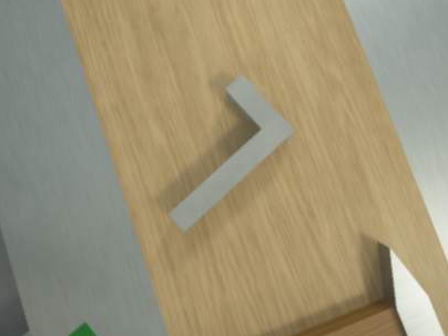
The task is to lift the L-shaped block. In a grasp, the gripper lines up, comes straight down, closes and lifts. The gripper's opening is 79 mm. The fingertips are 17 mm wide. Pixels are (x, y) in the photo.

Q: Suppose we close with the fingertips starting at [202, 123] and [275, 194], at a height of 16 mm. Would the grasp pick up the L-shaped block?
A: Yes
